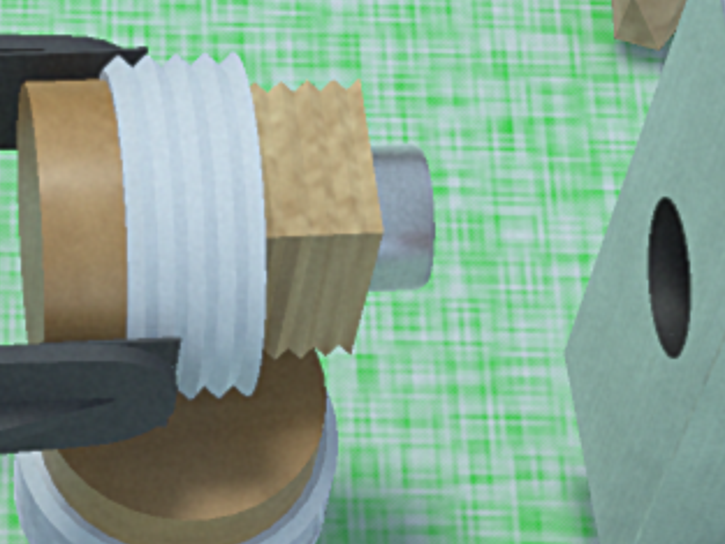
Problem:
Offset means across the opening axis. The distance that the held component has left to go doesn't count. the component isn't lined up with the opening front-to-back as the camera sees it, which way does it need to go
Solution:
forward, toward the camera

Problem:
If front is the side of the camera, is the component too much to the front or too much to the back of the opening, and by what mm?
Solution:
Too much to the back, 19 mm.

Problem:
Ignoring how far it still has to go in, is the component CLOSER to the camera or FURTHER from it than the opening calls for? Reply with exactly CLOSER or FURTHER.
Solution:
FURTHER

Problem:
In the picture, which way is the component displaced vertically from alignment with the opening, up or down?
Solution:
Up

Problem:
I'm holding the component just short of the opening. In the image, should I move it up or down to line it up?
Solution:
down

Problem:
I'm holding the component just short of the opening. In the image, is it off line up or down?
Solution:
up
